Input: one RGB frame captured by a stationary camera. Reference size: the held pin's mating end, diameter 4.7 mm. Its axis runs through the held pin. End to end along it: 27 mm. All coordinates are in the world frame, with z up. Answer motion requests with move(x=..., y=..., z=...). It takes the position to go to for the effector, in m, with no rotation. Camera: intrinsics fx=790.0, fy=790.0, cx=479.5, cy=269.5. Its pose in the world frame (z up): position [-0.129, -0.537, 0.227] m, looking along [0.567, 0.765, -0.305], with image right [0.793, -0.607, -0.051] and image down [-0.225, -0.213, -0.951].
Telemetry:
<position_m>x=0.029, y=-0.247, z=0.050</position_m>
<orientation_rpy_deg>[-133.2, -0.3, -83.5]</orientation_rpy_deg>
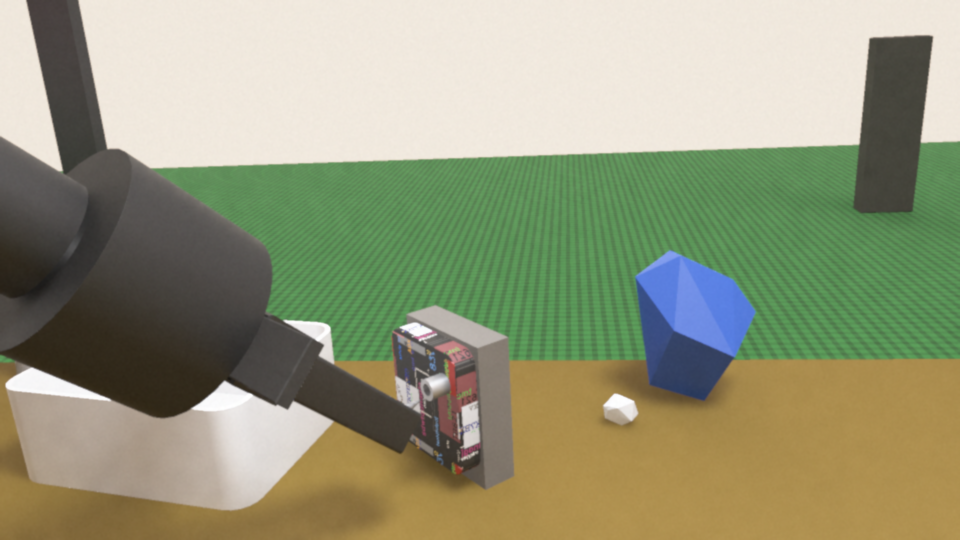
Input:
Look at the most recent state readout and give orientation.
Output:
[-133.2, -0.3, -83.5]
